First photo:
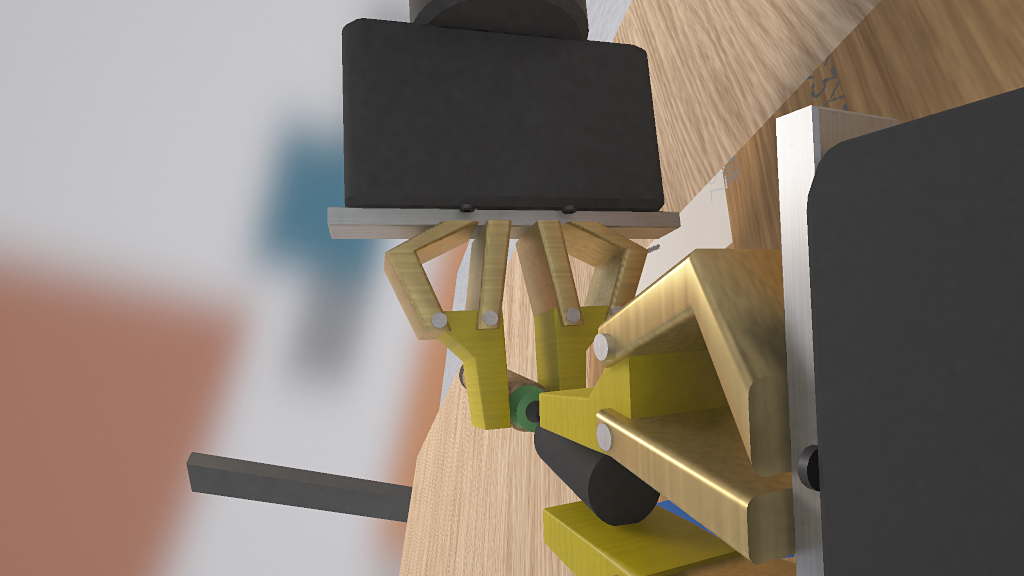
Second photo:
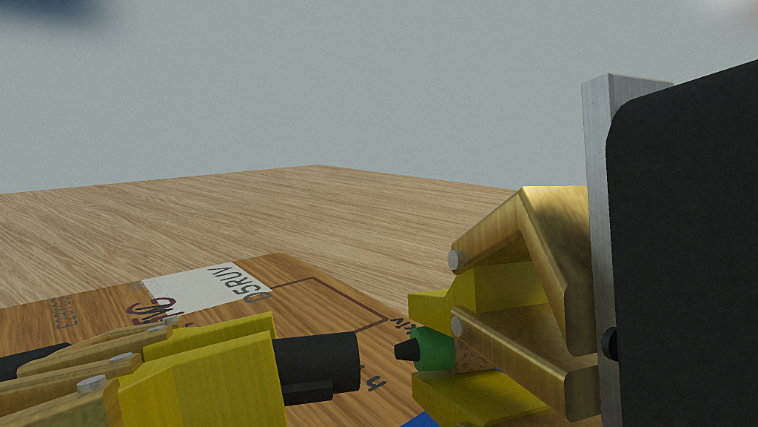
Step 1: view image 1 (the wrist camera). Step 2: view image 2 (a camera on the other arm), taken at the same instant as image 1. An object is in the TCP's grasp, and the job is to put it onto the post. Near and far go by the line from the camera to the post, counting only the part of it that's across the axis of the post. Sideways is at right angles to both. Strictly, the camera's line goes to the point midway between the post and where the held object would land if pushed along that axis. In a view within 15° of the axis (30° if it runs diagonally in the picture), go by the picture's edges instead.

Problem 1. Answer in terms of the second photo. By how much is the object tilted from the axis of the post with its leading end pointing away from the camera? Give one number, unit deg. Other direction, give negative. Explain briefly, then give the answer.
If it were straight, the object would be seen about 81° from end-on
It's seen about 83° from end-on
Its tail end leans 83 - 81 = 2° further from the camera, so its leading end points nearer to the camera
So: -2
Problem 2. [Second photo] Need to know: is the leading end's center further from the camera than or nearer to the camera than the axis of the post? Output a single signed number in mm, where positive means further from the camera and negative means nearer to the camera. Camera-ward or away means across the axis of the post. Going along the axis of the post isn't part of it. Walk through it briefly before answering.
The second photo: leading end at [356, 360], post at [395, 352]
The first photo: leading end at [562, 436], post at [542, 415]
Let g be the gap along the axis, d the offset away from the second photo's camera, and s the offset downward in the second photo
s ≈ 0.8 mm
In the second photo it looks 11.6 mm out along the axis: 0.97 g + 0.25 d = 11.6
In the first photo it looks 7.4 mm out along the axis: 0.35 g + 0.74 d + 0.57 s = 7.4
Solving: g = 10.9 mm, d = 4.2 mm
So: 4.2
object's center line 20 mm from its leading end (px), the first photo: [591, 459]
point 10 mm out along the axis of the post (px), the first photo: [553, 422]
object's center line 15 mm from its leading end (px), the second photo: [303, 366]
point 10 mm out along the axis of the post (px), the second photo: [361, 356]
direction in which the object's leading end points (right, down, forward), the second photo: [0.98, -0.04, 0.21]
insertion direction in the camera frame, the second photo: [0.97, -0.04, 0.25]
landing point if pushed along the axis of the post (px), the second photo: [392, 355]
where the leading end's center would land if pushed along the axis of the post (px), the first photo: [549, 428]
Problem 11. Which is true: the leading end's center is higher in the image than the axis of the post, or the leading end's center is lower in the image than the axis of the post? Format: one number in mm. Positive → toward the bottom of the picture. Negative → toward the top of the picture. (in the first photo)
3.7
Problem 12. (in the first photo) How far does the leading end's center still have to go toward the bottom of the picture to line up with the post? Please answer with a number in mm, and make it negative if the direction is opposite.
-3.7
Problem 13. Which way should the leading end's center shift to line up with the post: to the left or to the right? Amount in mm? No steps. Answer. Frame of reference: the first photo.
2.2 mm left
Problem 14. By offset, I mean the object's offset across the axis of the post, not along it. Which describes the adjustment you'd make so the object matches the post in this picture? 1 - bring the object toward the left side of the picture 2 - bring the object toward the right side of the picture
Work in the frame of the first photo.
1
